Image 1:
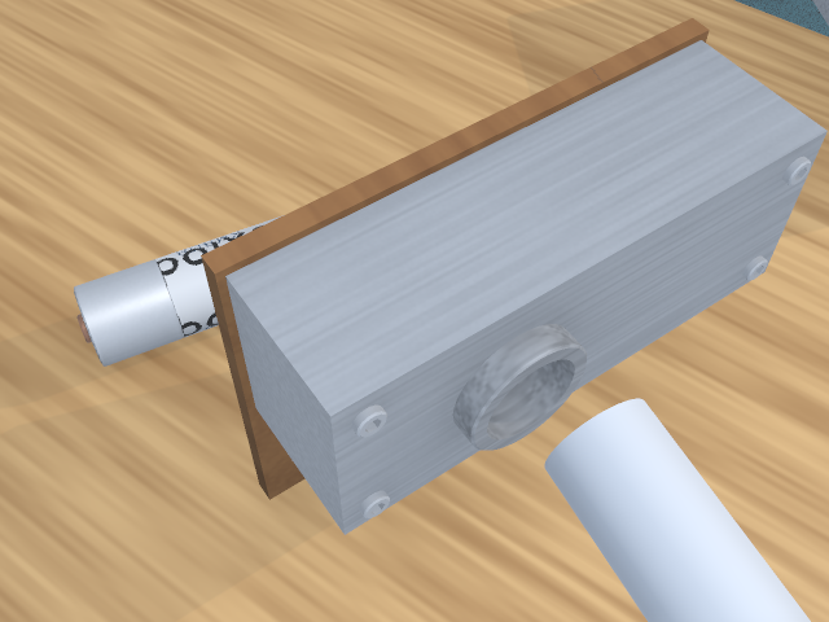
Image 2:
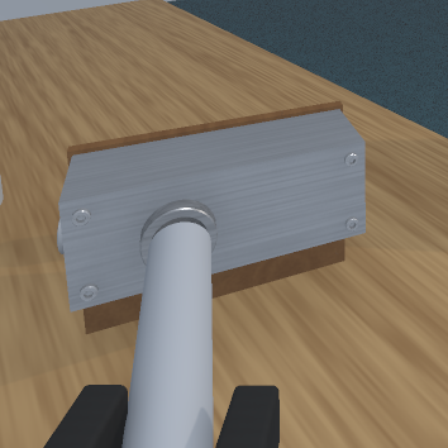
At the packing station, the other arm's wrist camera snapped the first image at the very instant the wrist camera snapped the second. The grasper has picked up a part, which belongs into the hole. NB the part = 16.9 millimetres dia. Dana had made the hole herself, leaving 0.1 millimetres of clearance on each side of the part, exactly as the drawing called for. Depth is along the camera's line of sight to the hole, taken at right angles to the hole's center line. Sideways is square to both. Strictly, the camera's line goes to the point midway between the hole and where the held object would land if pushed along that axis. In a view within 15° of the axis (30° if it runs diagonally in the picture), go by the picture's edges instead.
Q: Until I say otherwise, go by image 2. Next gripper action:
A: Tilt the part's rear end 5 degrees right and 6 degrees to the near side, pivoting on its leading end. Shift the part 7.6 mm to the far side. Then push it straight in.
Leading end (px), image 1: (595, 435)
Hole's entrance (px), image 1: (531, 400)
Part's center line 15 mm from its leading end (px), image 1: (659, 525)
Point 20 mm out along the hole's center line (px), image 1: (619, 497)
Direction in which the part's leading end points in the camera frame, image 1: [-0.49, -0.75, 0.45]
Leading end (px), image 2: (180, 247)
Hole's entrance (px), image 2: (179, 242)
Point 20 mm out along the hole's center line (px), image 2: (182, 288)
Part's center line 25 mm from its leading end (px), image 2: (175, 324)
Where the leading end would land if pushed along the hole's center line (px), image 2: (178, 220)
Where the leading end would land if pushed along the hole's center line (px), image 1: (536, 372)

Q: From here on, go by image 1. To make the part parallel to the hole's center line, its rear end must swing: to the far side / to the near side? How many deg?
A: 3 degrees to the near side
